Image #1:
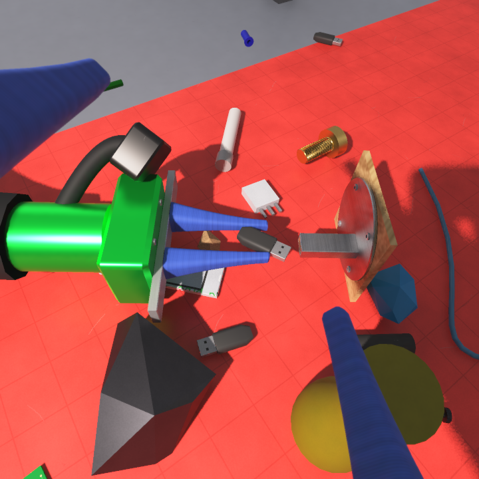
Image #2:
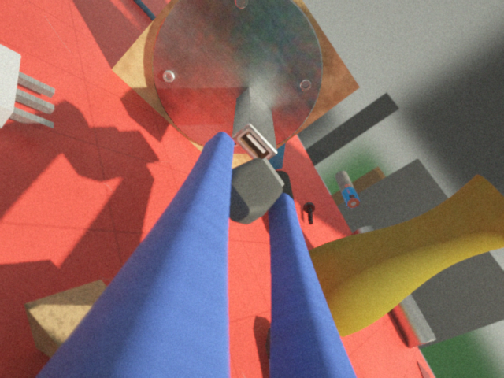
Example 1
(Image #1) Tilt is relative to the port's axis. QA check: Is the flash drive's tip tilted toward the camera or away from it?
The tip is tilted 15.0° toward the camera.
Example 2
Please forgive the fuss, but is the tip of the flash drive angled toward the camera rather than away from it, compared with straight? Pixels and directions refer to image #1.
Yes
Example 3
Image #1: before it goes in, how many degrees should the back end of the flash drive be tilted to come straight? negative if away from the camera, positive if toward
+15.0°
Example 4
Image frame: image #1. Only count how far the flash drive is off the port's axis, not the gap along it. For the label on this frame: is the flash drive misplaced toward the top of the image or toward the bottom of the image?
Bottom
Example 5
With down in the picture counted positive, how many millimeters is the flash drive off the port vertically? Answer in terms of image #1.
7.1 mm
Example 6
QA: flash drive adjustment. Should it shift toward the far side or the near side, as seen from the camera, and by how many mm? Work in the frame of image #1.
Far side, 4.7 mm
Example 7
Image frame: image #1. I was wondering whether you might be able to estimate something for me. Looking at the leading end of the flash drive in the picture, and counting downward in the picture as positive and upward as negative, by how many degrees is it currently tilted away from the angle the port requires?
+23.5°
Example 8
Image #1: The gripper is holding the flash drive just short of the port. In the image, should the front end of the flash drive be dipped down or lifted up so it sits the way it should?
up
